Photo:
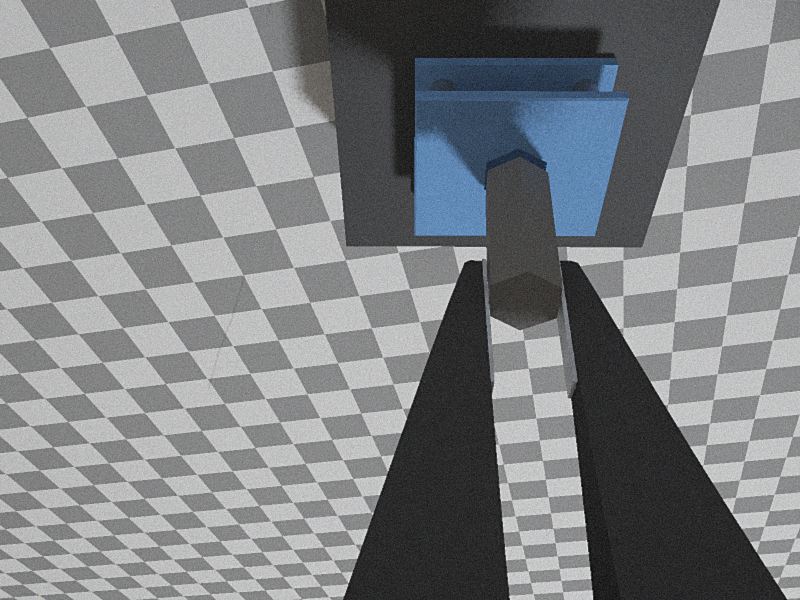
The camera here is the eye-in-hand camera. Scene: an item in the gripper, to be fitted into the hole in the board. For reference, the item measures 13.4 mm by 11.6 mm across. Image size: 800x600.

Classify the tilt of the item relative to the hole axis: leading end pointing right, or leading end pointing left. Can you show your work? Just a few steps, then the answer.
Leading end at (516, 185)
30 mm back along its center line: (523, 288)
If it were straight, that would be at (531, 299)
The difference has a component of 6.7 px left
At about 6.0 px/mm, that's 6.7 / 6.0 = 1.1 mm
Its tail end leans asin(1.1 / 30) = 2° that way, so its leading end points right
=> right

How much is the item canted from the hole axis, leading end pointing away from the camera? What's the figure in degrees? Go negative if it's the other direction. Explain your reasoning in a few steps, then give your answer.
If it were straight, the item would be seen about 40° from end-on
It's seen about 35° from end-on
Its tail end leans 40 - 35 = 5° toward the camera, so its leading end points away from the camera
=> 5

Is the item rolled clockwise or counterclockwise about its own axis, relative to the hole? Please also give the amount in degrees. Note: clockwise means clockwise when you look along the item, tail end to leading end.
0°

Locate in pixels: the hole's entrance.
(515, 176)

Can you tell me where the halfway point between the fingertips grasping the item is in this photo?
(519, 268)

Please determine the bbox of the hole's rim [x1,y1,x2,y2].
[484, 150, 546, 200]

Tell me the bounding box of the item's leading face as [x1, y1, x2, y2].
[485, 158, 547, 211]

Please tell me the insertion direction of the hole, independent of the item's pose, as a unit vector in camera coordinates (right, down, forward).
[0.01, -0.74, 0.67]

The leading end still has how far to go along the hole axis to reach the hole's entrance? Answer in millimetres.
2.9 mm

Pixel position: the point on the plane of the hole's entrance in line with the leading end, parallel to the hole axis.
(515, 176)
